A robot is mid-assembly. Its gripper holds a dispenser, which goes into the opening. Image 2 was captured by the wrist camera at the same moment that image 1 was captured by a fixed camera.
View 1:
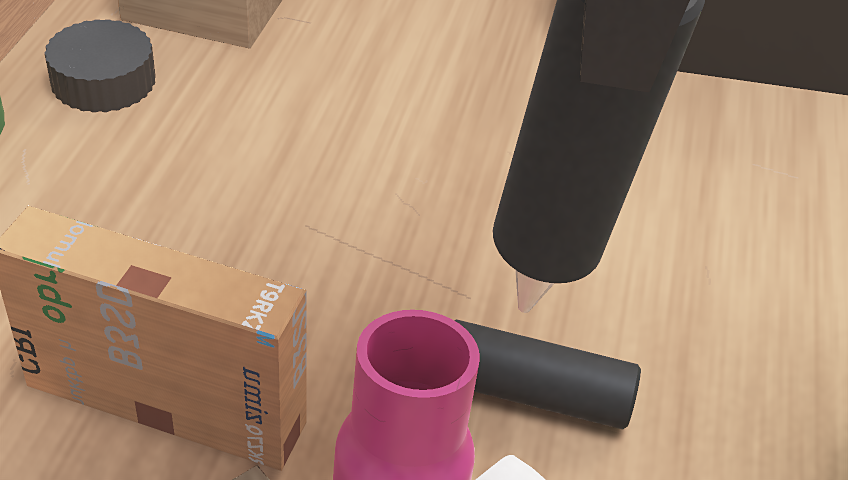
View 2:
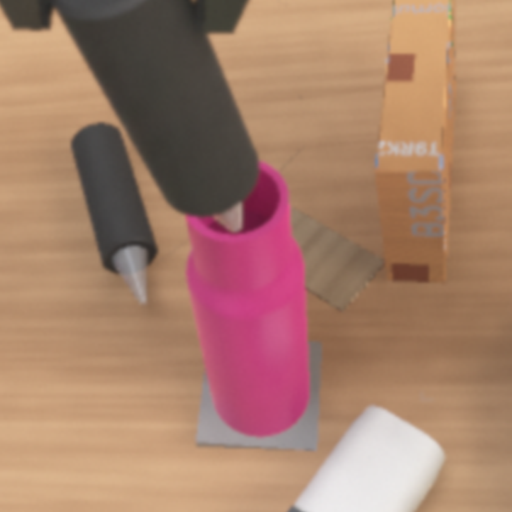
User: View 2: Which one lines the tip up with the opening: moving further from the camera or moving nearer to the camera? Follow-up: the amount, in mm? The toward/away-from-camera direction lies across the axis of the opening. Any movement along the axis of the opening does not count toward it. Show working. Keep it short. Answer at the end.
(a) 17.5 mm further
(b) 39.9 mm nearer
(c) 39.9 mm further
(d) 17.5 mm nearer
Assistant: View 2: tip at (235, 226), opening at (235, 198)
View 1: tip at (524, 307), opening at (418, 351)
Let g be the gap along the axis, d the offset away from view 2's camera, and s the offset to the right in view 2
s ≈ -0.8 mm
In view 2 it looks -5.4 mm out along the axis: 0.6 g + 0.8 d = -5.4
In view 1 it looks 17.5 mm across the axis (right is positive): -1.0 d - 0.04 s = 17.5
Solving: g = 14.3 mm, d = -17.5 mm
=> a

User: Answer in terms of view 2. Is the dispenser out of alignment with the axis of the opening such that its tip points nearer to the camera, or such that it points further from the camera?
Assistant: Further

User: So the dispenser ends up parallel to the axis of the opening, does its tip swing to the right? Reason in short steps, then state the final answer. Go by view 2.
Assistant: Tip at (235, 226)
50 mm back along its center line: (154, 63)
If it were straight, that would be at (210, 39)
The difference has a component of 57.9 px to the left
At about 6.51 px/mm, that's 57.9 / 6.51 = 8.9 mm
Its tail end leans asin(8.9 / 50) = 10° that way, so its tip points to the right
=> No
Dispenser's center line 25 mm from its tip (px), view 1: (556, 214)
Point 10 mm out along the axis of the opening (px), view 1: (423, 312)
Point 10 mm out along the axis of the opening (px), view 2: (231, 169)
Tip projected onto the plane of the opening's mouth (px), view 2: (240, 266)
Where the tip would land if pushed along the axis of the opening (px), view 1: (512, 364)

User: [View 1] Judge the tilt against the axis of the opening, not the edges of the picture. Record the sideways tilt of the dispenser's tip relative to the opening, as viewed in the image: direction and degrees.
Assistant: Left, 4°

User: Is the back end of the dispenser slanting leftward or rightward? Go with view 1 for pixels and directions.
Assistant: It slants rightward.

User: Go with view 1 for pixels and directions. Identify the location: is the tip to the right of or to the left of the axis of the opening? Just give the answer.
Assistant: Right
